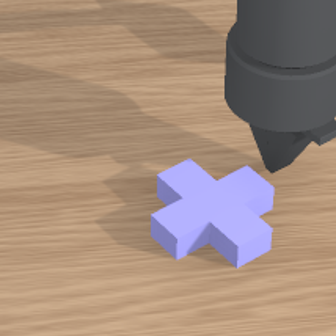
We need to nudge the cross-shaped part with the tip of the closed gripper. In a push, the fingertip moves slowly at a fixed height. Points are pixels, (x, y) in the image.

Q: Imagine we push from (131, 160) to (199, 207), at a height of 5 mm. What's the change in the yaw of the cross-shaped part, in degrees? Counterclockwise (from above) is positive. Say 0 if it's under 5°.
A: 0
